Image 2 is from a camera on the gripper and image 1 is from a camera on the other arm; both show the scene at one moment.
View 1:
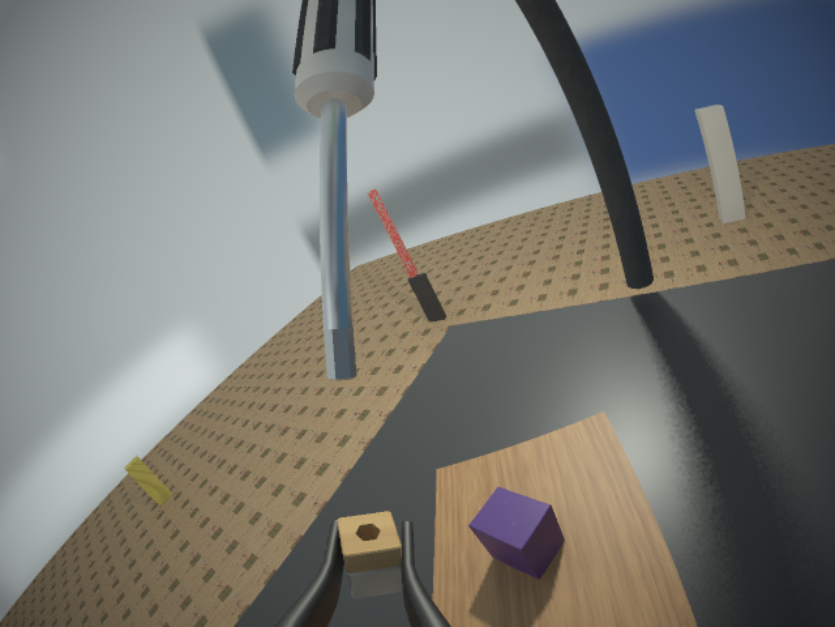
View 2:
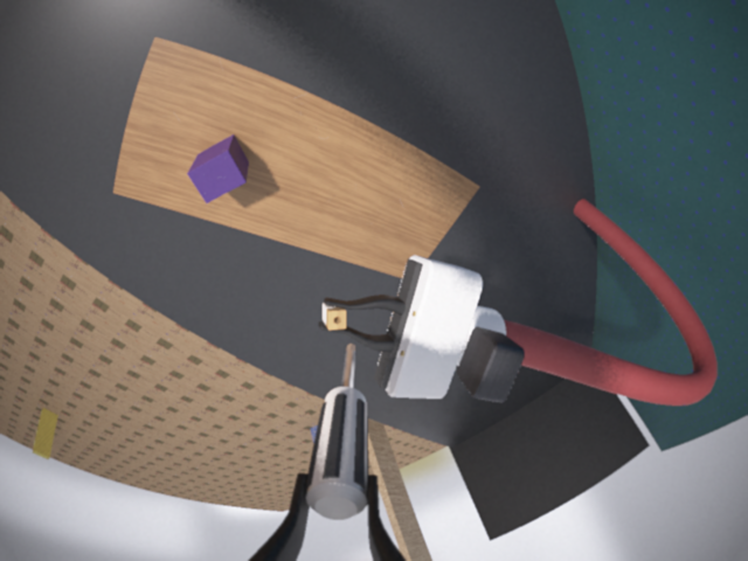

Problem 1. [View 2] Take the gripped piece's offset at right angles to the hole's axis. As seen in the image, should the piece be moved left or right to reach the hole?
Right
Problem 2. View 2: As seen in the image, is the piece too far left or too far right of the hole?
Too far left
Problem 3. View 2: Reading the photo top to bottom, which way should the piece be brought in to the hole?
Toward the top
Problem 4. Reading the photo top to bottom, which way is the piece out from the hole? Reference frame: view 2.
Toward the bottom
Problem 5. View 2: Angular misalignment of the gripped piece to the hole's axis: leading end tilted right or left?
Right
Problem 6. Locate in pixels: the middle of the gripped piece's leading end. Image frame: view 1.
(342, 378)
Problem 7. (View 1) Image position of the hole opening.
(368, 532)
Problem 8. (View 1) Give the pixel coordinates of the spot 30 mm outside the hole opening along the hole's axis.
(358, 442)
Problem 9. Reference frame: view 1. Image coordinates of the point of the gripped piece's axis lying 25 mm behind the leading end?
(334, 254)
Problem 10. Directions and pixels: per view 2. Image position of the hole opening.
(337, 320)
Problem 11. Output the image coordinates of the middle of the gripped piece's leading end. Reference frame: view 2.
(351, 347)
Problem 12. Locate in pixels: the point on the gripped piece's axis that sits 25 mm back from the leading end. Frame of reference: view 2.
(349, 365)
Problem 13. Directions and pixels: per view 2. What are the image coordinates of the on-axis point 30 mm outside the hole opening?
(348, 335)
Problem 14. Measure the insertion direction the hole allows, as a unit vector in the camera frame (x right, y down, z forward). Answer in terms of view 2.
[-0.34, -0.22, 0.91]
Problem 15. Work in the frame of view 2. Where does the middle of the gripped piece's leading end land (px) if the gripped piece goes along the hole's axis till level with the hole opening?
(334, 323)
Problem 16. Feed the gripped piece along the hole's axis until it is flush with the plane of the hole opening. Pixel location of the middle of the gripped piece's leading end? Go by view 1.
(358, 527)
